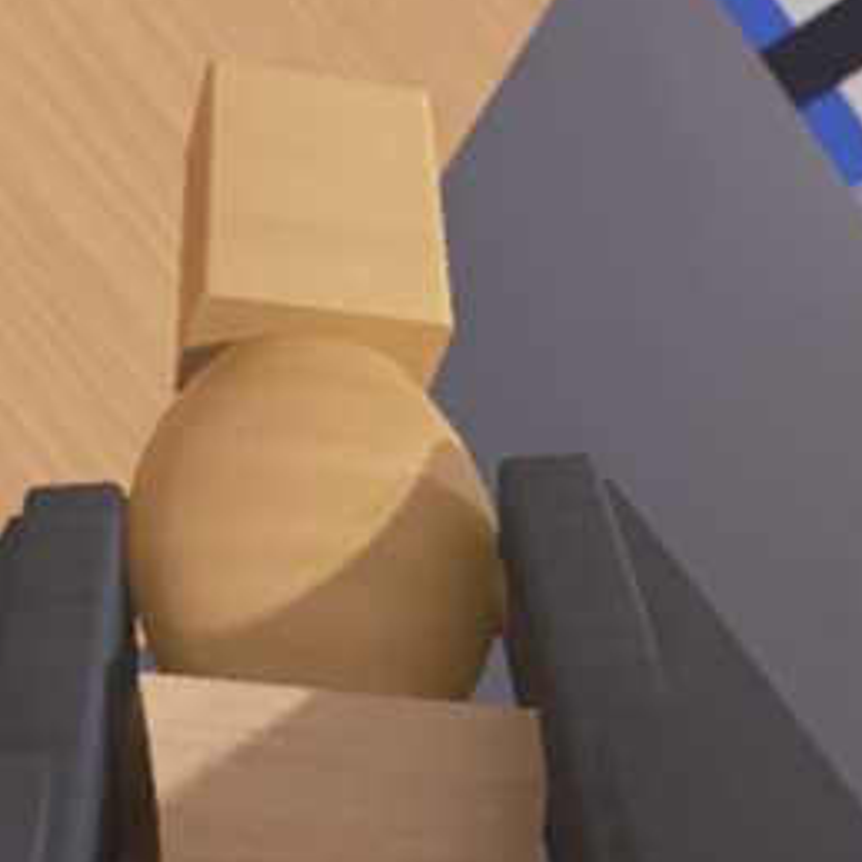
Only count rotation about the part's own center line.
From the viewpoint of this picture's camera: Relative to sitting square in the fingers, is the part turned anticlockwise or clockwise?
clockwise
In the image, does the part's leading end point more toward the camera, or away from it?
away
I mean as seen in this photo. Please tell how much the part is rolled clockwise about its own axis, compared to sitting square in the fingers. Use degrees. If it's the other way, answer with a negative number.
14
